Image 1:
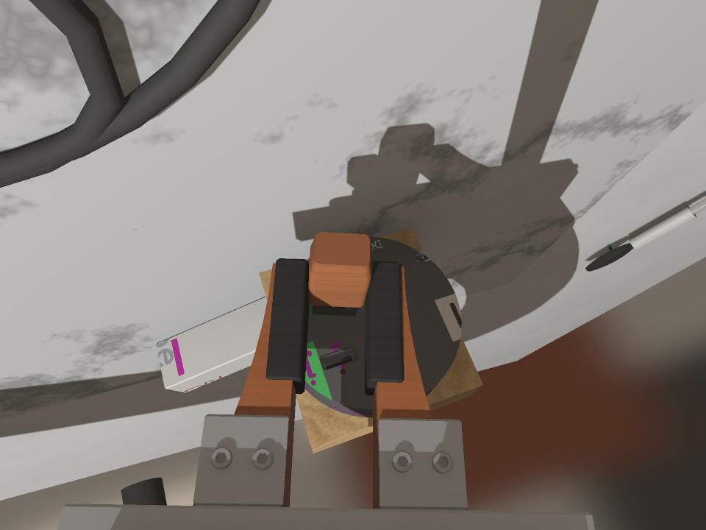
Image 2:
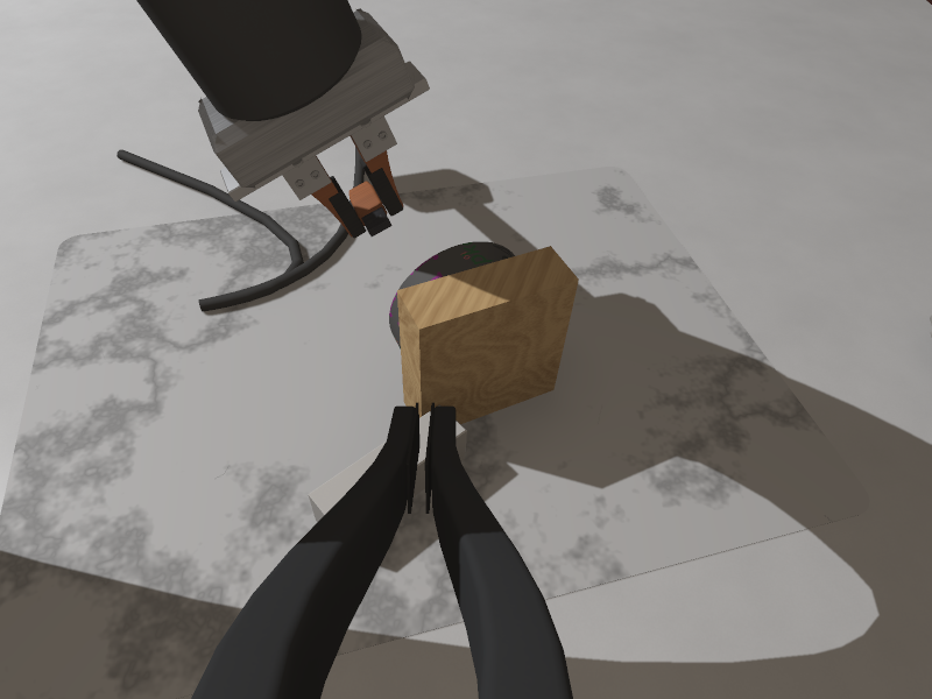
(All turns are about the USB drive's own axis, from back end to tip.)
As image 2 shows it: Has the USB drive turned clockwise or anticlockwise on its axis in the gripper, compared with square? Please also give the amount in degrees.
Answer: 0.0 degrees
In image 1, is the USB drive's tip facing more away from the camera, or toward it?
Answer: Away
